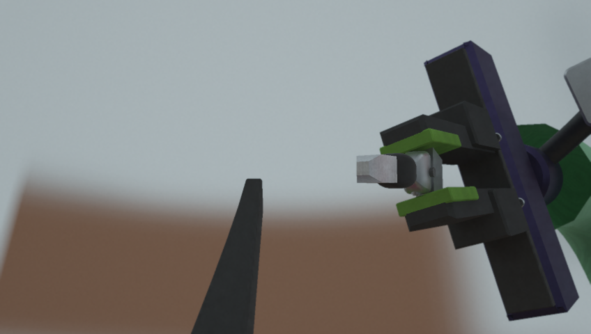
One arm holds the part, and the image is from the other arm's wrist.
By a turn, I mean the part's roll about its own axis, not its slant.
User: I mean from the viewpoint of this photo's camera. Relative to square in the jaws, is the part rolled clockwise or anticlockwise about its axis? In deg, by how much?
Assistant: 16.4 degrees clockwise
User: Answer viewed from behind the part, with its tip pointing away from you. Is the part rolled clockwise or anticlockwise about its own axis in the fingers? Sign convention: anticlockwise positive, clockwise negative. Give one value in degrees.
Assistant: 16.4
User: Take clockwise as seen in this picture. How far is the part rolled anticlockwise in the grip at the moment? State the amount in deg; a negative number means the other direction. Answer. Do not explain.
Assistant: -16.4
